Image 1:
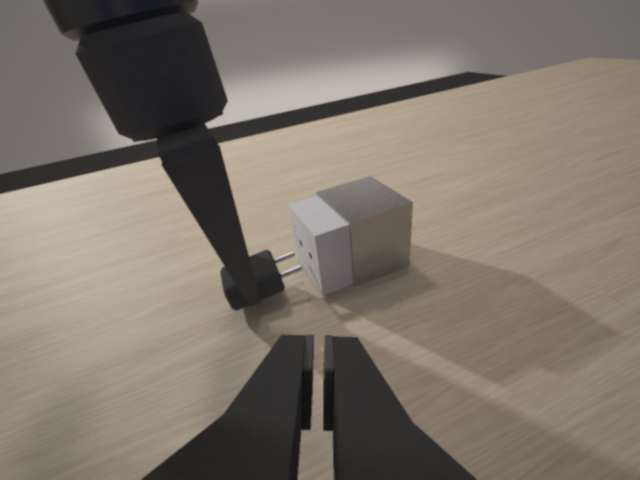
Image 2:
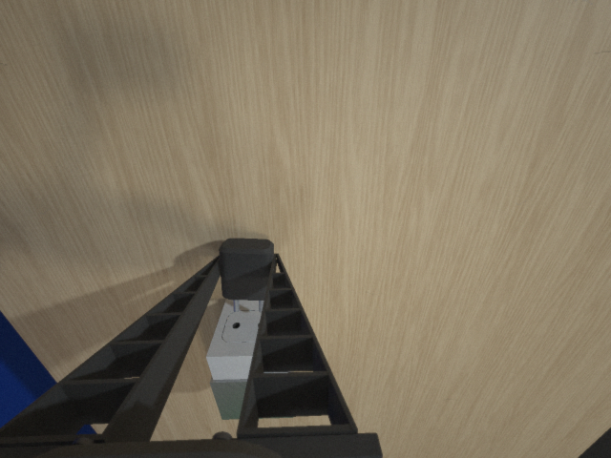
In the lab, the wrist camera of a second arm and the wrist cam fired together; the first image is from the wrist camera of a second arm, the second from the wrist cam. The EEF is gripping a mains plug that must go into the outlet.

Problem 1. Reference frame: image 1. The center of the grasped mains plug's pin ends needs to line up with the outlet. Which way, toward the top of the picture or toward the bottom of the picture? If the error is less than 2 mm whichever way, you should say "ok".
up
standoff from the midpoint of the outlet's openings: 7.3 mm
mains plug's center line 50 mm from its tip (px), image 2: (247, 251)
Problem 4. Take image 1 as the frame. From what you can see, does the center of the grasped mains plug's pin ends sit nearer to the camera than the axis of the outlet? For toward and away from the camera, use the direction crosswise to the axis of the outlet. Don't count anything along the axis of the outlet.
no
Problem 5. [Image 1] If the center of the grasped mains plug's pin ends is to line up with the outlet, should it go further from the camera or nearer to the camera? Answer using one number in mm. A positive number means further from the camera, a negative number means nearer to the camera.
-4.1
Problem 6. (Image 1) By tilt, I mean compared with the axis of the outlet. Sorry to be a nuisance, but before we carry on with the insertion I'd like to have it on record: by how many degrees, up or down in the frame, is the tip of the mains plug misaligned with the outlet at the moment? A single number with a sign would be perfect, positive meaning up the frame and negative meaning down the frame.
+3°
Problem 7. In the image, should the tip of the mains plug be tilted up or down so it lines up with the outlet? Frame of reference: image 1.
down
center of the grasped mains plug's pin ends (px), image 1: (297, 260)
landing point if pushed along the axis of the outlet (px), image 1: (306, 256)
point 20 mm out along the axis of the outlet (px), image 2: (245, 305)
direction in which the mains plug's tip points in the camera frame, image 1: [0.92, -0.37, 0.13]
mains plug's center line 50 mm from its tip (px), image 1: (234, 286)
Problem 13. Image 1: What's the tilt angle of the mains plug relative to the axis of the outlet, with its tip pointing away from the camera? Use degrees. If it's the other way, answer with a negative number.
-8
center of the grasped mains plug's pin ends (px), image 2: (249, 310)
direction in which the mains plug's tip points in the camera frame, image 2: [-0.05, 0.93, 0.35]
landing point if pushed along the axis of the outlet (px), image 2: (250, 317)
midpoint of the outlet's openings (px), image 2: (248, 325)
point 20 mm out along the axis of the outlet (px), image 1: (280, 257)
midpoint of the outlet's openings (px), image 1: (305, 249)
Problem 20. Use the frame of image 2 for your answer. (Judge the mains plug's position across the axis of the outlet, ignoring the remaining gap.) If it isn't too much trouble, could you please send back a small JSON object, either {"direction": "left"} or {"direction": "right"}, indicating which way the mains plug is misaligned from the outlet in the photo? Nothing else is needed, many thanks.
{"direction": "right"}
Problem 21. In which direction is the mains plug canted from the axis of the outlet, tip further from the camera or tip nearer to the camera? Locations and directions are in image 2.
nearer
